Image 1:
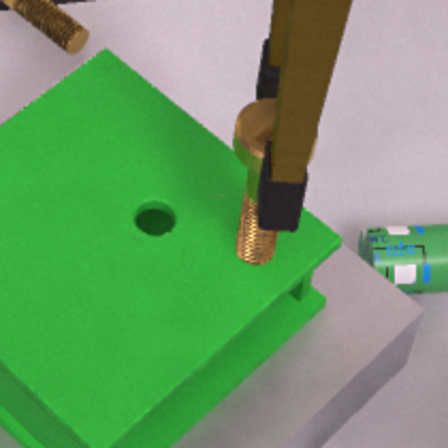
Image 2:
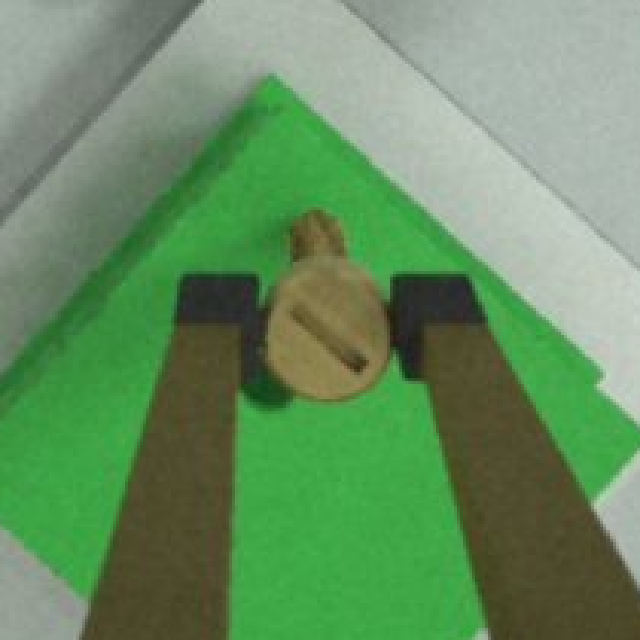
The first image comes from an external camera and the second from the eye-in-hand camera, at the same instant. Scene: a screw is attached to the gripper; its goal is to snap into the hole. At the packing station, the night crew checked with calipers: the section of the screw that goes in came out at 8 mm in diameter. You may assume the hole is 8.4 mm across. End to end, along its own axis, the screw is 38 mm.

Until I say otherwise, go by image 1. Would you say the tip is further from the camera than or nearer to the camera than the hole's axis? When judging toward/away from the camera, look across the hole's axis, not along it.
nearer
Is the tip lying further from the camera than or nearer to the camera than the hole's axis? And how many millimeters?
4.4 mm nearer
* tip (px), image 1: (254, 250)
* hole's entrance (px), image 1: (155, 216)
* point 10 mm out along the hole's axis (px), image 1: (158, 187)
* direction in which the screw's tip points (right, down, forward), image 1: [-0.04, 0.68, 0.73]
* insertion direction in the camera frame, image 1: [-0.04, 0.65, 0.76]
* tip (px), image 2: (316, 237)
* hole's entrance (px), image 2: (268, 384)
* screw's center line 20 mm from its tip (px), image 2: (321, 284)
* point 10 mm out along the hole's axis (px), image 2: (271, 413)
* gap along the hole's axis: 0.3 mm
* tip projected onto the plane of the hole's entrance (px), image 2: (316, 236)
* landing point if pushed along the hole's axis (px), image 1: (254, 251)
